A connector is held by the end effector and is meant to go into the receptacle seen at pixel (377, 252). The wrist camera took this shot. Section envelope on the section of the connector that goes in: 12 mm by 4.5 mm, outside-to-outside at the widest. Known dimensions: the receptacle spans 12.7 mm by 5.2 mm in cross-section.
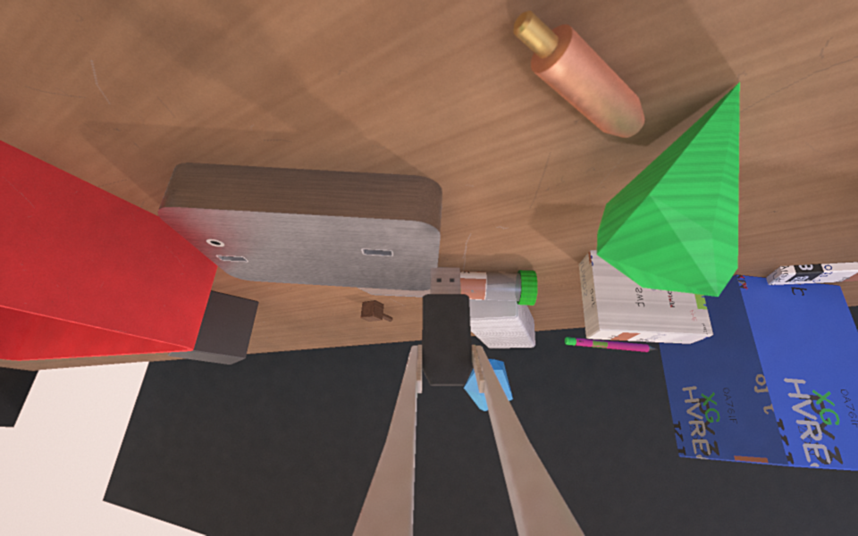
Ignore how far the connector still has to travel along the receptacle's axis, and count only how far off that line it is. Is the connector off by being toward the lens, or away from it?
Toward the lens, 10.2 mm.
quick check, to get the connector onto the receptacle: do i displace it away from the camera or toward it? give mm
away from the camera, 10.2 mm
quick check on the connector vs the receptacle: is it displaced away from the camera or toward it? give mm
toward the camera, 10.2 mm
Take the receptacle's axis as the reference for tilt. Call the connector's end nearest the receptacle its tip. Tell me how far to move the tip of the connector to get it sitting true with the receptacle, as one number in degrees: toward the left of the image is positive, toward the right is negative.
-3°
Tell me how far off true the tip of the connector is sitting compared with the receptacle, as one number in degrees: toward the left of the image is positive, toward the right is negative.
3°
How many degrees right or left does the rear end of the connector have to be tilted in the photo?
3° left.
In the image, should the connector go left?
Yes
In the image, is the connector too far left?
No
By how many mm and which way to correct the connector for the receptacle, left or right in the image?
29.3 mm left
